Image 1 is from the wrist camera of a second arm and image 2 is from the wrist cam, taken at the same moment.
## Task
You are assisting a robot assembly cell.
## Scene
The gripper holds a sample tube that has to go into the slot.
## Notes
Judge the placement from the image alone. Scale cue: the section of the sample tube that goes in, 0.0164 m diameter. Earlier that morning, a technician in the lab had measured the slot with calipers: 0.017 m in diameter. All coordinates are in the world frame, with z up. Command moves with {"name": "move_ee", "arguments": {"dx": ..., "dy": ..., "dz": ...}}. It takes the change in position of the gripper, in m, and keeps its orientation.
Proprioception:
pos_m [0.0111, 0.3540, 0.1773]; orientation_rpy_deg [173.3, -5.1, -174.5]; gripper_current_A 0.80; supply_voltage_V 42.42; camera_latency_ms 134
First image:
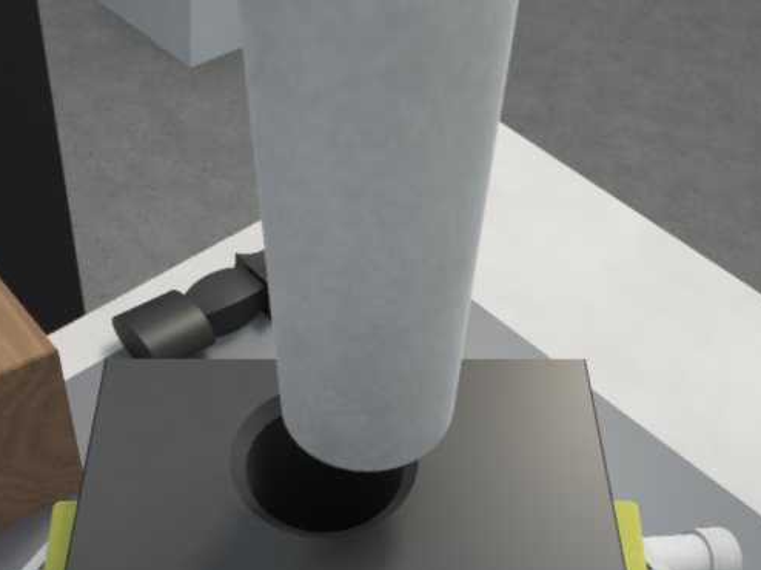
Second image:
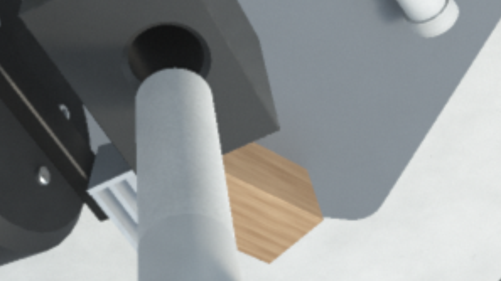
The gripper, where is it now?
[0.0111, 0.3540, 0.1773]
